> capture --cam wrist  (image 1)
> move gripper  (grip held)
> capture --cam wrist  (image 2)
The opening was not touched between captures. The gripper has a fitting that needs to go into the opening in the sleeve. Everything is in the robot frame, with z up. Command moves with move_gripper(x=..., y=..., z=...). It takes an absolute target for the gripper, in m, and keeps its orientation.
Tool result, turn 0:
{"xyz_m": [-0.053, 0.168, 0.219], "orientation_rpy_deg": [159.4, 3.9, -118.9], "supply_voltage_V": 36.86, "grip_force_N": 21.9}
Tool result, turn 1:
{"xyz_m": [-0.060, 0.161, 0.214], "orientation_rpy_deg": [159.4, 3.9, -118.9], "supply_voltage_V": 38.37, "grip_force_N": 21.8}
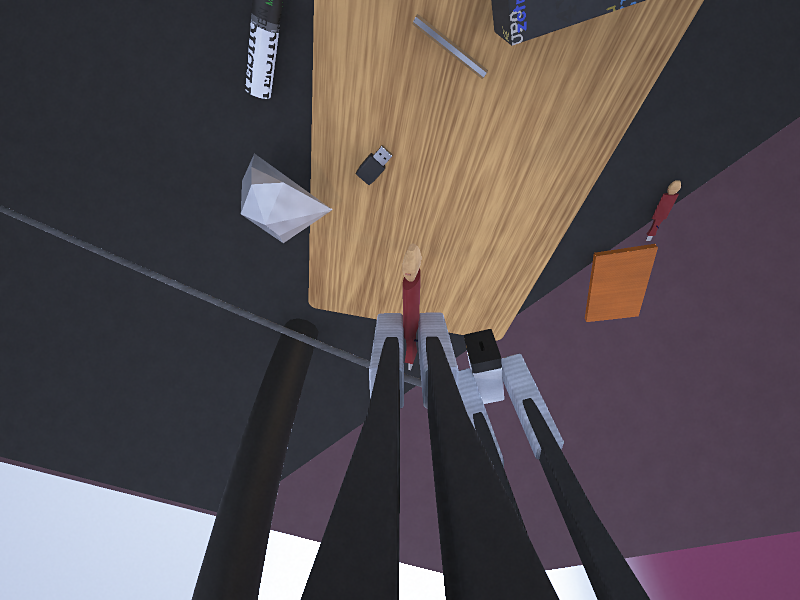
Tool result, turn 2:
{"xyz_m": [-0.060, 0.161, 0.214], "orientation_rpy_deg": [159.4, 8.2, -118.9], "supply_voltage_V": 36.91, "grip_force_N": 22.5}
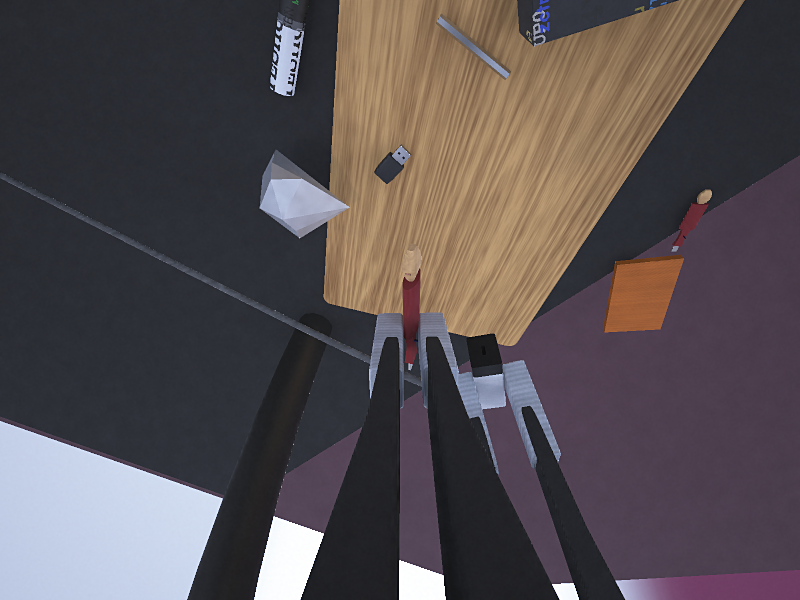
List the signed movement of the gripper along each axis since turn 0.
[-0.007, -0.007, -0.005]
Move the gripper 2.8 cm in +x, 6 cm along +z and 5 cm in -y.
move_gripper(x=-0.032, y=0.111, z=0.274)
